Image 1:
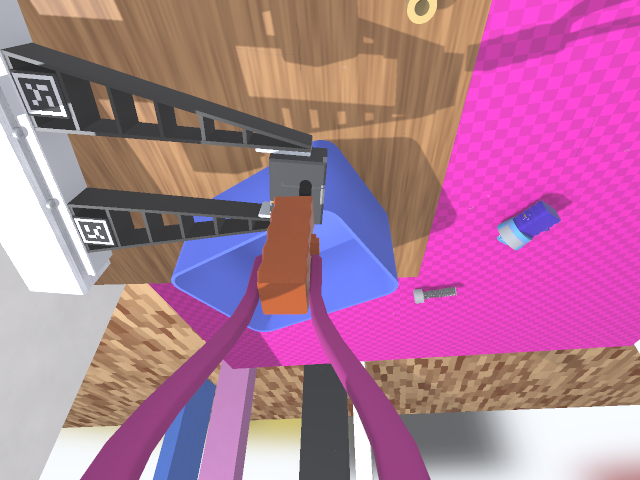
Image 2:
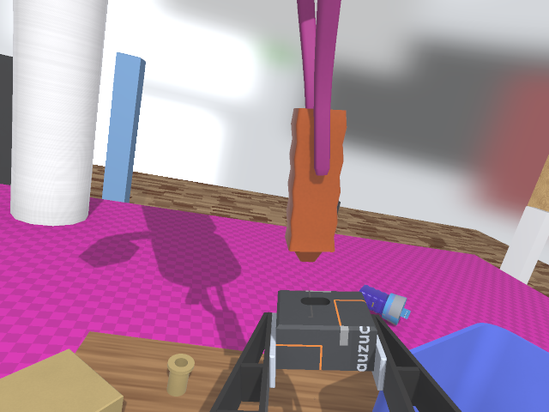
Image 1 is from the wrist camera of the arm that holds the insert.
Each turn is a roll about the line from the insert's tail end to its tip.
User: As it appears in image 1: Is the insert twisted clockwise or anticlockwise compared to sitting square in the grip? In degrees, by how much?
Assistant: 1° anticlockwise

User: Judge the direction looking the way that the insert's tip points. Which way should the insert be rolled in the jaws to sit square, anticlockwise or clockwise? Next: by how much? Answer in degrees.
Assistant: 1° clockwise
